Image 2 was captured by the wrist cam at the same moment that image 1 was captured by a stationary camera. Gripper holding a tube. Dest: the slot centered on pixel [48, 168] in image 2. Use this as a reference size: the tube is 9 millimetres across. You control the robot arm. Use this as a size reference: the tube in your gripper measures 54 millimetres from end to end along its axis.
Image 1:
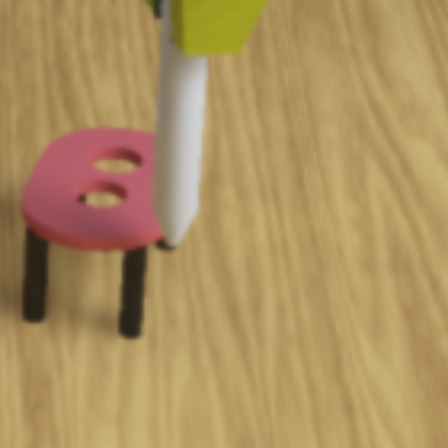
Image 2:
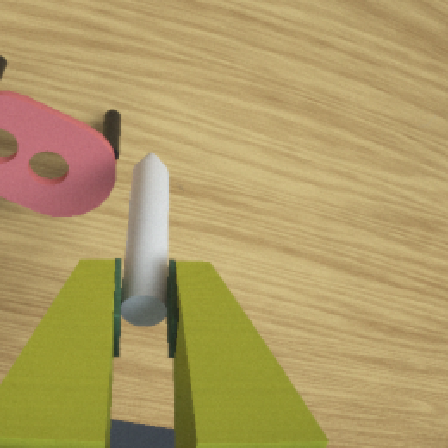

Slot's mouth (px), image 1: [100, 192]
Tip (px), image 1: [172, 243]
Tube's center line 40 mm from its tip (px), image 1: [182, 60]
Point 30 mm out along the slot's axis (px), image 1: [107, 63]
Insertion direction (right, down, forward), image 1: [0.02, 0.88, 0.48]
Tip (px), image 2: [151, 156]
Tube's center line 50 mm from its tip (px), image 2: [144, 297]
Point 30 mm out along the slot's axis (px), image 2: [33, 242]
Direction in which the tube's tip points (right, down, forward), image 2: [0.09, -0.71, 0.70]
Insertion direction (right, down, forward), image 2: [0.05, -0.71, 0.70]
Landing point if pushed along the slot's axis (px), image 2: [150, 150]
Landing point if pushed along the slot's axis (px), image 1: [171, 256]
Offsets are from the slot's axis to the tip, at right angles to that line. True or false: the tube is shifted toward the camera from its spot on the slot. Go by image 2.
True
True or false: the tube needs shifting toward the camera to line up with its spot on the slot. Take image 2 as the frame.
False
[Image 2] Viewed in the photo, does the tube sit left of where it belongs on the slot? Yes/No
No
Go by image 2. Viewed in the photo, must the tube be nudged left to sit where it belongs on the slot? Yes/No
Yes
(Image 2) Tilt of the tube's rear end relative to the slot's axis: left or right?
Left
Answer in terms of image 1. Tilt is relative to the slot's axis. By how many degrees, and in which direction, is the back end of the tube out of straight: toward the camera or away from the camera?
2°, away from the camera
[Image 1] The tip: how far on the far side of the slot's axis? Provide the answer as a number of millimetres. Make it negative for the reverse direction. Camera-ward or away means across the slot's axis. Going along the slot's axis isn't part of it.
-23.8
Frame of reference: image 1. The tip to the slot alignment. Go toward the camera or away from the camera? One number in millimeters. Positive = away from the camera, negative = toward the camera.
23.8
